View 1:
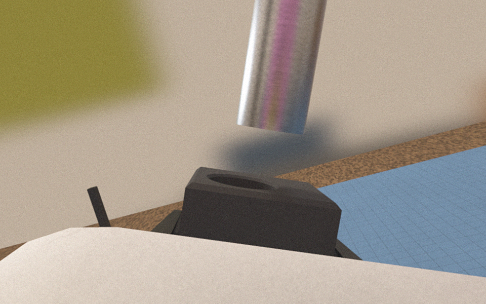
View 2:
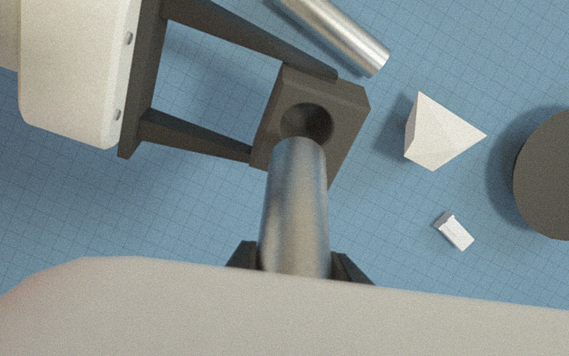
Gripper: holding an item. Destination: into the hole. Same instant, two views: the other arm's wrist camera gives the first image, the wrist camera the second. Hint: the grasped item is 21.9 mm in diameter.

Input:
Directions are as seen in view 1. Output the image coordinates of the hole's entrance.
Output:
[242, 181]

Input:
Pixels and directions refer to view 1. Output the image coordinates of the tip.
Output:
[269, 129]

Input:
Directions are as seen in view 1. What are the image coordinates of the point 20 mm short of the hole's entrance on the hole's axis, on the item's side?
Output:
[252, 120]

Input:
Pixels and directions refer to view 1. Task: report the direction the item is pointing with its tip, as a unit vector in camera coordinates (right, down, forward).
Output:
[-0.15, 0.98, 0.10]

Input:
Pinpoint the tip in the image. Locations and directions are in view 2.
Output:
[297, 161]

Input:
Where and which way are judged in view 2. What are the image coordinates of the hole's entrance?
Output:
[306, 127]

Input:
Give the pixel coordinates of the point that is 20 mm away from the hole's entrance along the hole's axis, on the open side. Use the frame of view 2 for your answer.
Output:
[306, 153]

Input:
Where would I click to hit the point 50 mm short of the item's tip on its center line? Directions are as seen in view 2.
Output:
[293, 251]

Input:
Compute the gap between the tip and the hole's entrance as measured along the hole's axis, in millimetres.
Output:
18 mm

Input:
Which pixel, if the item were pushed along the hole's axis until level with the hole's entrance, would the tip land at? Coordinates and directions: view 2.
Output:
[297, 138]

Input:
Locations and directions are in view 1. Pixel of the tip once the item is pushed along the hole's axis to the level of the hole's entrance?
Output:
[260, 184]

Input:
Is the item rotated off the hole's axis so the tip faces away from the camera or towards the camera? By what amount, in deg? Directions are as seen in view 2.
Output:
Away, 1°
